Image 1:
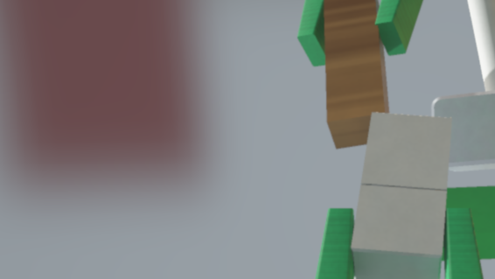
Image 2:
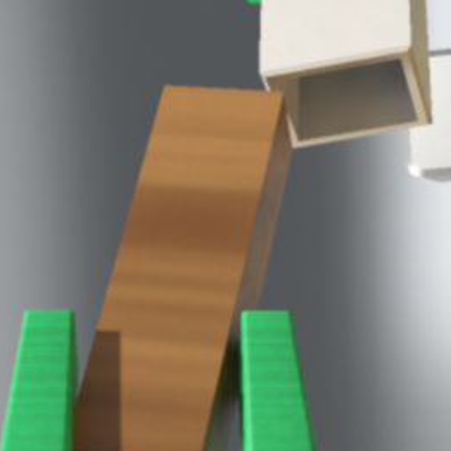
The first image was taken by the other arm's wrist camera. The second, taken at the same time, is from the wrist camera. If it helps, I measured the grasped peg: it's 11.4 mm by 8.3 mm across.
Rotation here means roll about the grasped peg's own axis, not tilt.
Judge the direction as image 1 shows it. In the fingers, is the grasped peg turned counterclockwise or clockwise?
Clockwise
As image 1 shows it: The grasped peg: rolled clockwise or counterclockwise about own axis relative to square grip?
Clockwise
